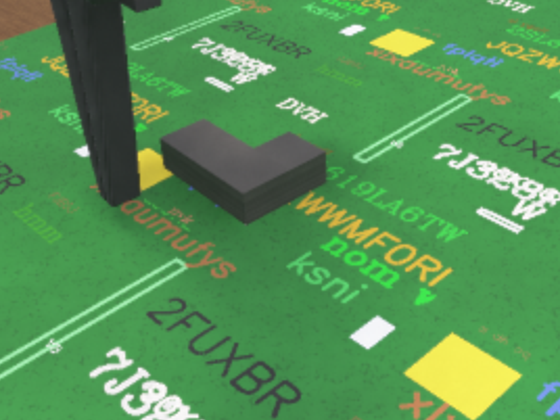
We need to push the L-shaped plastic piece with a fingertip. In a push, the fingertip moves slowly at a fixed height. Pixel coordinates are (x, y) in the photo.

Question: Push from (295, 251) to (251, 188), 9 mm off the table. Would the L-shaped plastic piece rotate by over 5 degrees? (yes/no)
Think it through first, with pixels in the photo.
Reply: In the photo, it goes mostly up.
The center of mass is at (240, 167).
The push's line passes through the center of mass.
Pushing up, through the center of mass, slides it with almost no turn.
Answer: no
